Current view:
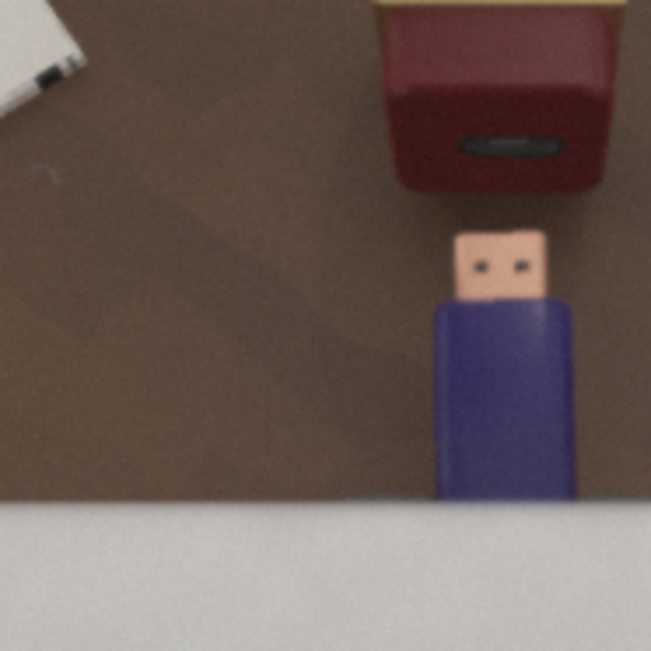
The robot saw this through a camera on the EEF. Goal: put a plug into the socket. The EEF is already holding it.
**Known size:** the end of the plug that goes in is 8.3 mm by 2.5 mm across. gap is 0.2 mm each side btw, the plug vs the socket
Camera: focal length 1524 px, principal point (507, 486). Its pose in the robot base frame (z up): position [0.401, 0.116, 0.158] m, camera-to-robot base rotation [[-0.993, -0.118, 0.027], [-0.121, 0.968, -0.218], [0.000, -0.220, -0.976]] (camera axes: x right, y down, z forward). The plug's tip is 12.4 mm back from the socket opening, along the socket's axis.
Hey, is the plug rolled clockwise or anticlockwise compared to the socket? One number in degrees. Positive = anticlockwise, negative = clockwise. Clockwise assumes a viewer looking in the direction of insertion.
0
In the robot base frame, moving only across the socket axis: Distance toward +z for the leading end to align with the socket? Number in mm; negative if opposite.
-7.9
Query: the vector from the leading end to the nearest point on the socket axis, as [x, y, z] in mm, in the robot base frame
[-1.0, -0.1, -7.9]
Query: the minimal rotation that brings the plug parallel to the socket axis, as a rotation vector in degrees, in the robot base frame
[2, 0, -2]
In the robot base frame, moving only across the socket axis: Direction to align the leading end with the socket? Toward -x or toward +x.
-x
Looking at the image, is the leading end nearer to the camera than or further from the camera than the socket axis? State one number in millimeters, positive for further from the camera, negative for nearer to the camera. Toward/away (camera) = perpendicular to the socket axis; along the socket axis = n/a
-7.9
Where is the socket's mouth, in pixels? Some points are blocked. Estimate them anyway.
(512, 146)
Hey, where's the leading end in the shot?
(501, 235)
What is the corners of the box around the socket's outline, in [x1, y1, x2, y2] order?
[467, 140, 556, 153]
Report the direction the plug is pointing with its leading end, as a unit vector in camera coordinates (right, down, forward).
[-0.02, -0.98, 0.18]
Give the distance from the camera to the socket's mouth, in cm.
15.1 cm
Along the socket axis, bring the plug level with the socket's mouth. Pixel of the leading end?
(502, 109)
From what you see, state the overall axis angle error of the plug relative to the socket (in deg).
3
